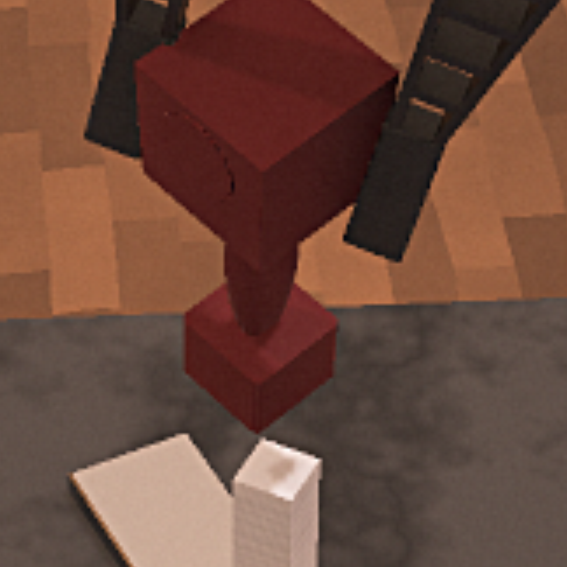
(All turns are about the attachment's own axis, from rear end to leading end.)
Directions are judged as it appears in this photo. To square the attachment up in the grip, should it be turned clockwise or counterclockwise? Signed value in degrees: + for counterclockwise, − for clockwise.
27
